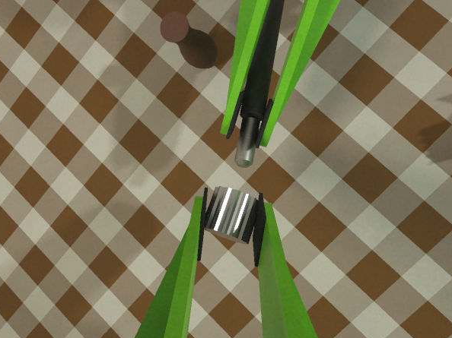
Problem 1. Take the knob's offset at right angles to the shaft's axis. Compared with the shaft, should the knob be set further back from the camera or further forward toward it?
Further forward
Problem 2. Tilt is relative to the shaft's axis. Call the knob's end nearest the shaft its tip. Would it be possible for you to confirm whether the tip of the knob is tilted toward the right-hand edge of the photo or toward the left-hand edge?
It is tilted toward the right-hand edge.
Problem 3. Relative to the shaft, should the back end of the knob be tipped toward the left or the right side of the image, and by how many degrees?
Toward the right side, 8.4 degrees
